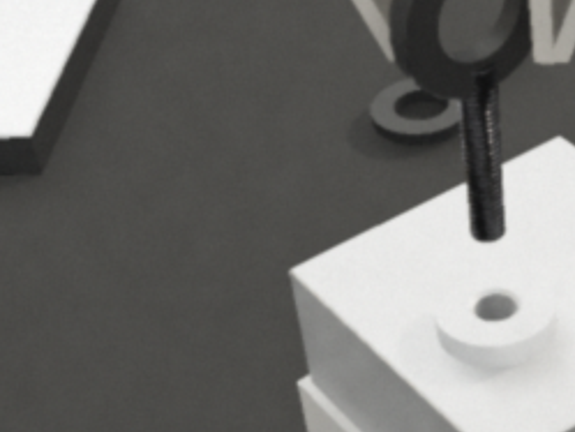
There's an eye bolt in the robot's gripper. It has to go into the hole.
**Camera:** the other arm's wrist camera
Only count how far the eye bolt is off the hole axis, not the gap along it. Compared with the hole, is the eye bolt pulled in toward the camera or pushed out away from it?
Pushed out
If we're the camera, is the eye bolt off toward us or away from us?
away from us
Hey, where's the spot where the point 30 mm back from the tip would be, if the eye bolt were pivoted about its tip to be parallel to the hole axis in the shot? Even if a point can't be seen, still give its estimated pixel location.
(471, 27)
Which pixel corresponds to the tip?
(488, 233)
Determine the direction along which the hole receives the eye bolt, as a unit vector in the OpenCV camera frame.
[0.12, 0.71, 0.69]
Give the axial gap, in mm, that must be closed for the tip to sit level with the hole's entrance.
11.2 mm
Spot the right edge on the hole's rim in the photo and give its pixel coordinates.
(517, 303)
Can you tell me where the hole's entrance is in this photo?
(494, 304)
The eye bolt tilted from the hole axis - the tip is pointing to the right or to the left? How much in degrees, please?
0°
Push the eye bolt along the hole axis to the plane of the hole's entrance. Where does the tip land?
(493, 298)
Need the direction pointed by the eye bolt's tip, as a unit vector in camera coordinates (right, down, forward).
[0.11, 0.71, 0.70]
